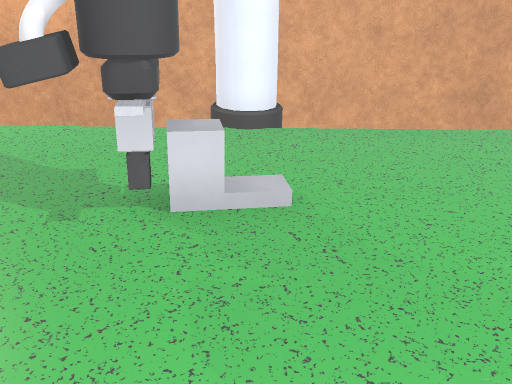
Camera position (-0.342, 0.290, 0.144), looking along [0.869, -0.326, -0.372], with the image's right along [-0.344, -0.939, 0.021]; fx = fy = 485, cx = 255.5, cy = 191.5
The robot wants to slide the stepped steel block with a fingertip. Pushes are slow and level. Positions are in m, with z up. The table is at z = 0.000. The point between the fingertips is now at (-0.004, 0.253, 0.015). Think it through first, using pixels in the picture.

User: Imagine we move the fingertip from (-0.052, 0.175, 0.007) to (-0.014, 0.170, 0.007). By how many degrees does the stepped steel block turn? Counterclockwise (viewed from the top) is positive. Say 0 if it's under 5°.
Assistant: Center of mass: (208, 170)
Path: (262, 208) to (251, 188)
Looking along the push, its line passes 0.033 m right of the center of mass.
Pushing on the right turns it counterclockwise.
Answer: 34
